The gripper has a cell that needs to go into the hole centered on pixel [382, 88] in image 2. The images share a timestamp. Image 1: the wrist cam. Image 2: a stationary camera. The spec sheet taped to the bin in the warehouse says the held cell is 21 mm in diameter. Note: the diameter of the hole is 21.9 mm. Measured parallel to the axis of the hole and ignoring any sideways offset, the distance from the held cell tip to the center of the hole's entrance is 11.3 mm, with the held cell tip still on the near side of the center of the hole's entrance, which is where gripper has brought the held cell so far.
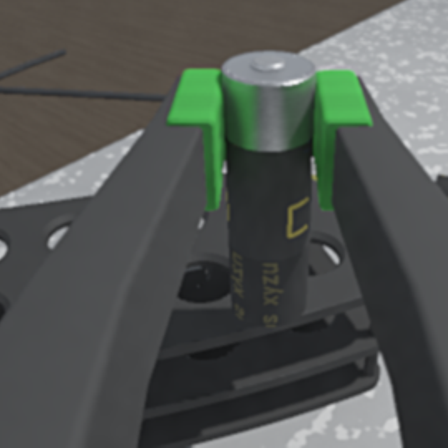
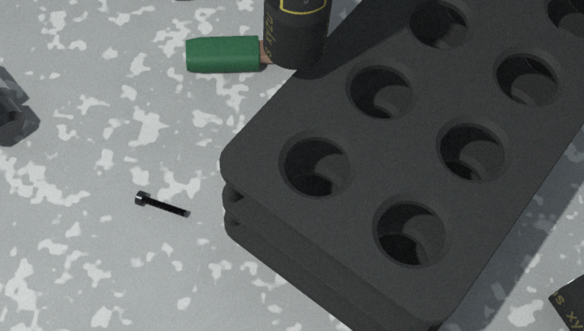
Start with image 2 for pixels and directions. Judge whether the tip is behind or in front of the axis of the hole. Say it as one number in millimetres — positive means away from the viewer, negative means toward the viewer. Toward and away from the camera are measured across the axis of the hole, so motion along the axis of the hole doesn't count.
4

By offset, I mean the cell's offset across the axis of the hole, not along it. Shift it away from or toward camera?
Toward

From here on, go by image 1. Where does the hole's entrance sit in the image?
(201, 276)

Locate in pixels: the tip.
(269, 302)

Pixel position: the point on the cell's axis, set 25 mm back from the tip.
(269, 231)

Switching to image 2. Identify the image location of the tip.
(294, 44)

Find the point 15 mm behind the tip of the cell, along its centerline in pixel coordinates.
(296, 16)

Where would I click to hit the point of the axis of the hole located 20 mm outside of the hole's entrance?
(391, 54)

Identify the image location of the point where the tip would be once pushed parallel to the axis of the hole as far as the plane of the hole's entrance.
(292, 63)

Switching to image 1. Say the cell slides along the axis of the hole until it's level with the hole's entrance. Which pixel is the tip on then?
(269, 329)
